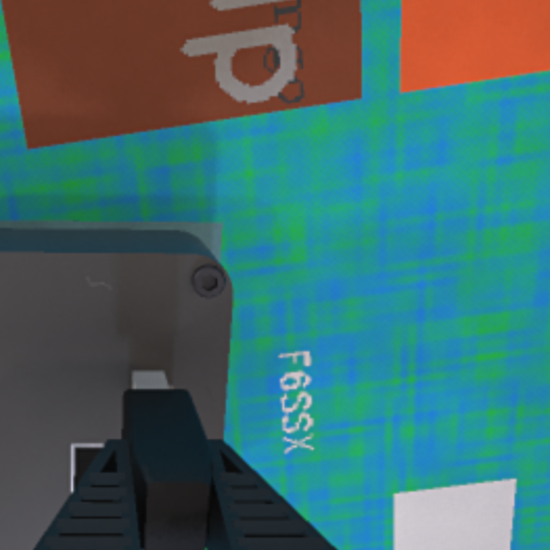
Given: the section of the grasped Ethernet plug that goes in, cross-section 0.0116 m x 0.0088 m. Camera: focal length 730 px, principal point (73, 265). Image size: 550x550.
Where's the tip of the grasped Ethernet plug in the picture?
(146, 396)

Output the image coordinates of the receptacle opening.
(90, 471)

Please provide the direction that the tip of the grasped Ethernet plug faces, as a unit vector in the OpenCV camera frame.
[-0.01, -0.25, 0.97]

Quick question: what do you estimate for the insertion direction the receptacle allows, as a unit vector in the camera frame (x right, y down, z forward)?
[-0.01, -0.25, 0.97]

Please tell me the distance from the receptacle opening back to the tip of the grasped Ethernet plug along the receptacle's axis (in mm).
1.1 mm

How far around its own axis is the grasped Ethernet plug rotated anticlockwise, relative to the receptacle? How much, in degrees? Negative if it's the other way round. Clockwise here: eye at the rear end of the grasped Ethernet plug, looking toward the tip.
0

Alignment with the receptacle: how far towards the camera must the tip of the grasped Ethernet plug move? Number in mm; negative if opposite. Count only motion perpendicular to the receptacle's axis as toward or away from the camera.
-16.7

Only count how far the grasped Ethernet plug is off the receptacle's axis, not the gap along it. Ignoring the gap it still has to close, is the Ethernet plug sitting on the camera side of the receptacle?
Yes

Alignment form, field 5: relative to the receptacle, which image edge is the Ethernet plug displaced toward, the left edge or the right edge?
Right edge
